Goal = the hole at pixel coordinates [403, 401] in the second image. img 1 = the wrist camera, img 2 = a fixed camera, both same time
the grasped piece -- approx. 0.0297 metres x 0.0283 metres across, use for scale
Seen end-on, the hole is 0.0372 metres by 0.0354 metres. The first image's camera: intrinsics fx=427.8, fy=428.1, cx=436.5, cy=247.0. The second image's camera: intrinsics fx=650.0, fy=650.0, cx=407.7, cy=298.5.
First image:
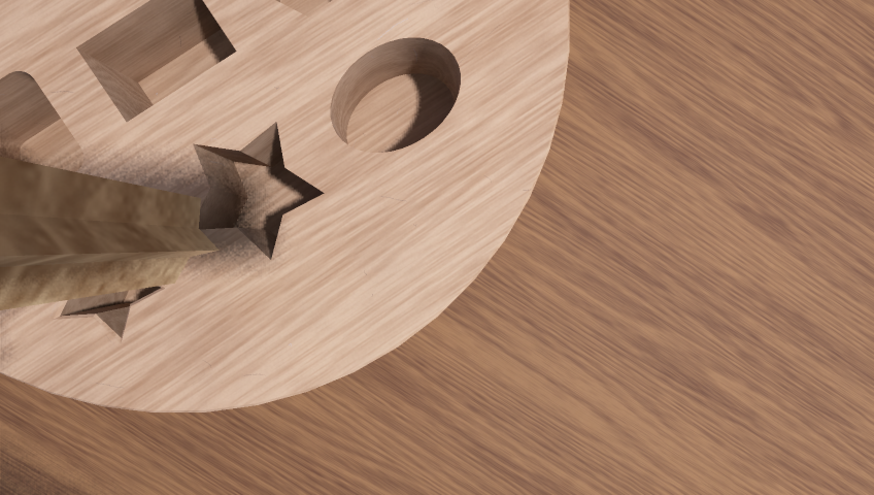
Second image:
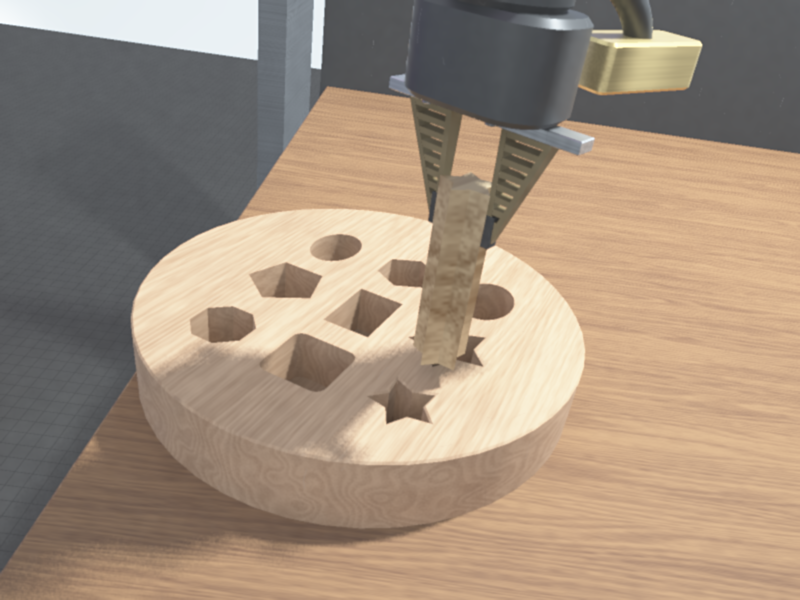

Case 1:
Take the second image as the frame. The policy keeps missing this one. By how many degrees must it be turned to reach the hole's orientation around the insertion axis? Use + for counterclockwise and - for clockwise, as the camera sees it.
15°
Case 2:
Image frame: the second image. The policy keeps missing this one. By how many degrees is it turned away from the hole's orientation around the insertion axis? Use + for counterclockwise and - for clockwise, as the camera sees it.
-15°
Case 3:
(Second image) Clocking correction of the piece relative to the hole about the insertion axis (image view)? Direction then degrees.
CCW 15 deg
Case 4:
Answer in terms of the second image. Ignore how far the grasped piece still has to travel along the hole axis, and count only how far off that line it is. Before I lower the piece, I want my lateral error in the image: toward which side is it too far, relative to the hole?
The right.
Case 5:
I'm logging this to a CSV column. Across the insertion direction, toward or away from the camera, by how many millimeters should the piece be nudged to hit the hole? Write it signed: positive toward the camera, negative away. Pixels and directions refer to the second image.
33
